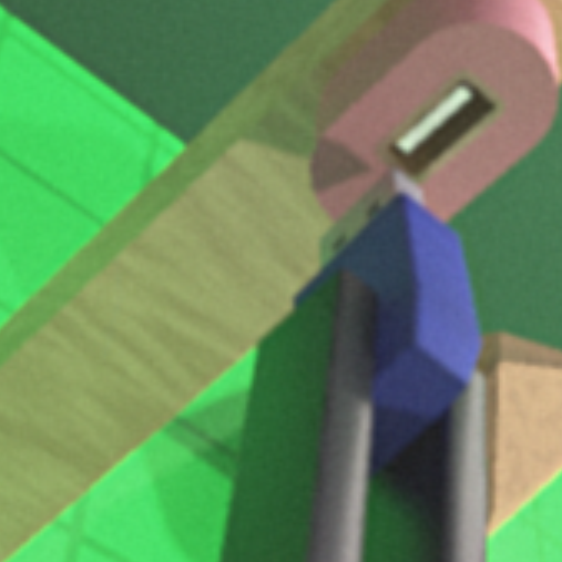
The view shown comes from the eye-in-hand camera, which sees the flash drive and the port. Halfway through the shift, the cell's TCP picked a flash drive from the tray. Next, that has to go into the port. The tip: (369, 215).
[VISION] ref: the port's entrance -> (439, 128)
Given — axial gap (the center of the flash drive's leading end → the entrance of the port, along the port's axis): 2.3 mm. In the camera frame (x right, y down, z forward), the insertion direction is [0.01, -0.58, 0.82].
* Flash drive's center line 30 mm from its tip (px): (383, 358)
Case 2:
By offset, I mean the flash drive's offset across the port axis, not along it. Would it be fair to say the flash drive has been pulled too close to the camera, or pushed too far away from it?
pushed
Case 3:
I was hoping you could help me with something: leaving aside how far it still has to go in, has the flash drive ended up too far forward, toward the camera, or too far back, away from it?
back
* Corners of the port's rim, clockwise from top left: (382, 150), (465, 76), (498, 106), (415, 178)
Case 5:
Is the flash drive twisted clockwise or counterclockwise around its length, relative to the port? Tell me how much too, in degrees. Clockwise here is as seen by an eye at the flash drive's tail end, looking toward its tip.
Counterclockwise, 0.6°
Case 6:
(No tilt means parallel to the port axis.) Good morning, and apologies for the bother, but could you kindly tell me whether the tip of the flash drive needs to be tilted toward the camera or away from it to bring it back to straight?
Toward
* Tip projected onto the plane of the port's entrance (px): (370, 204)
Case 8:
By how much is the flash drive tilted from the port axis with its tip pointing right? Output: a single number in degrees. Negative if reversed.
-4.9
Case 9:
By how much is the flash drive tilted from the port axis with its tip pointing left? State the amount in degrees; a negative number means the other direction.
4.9
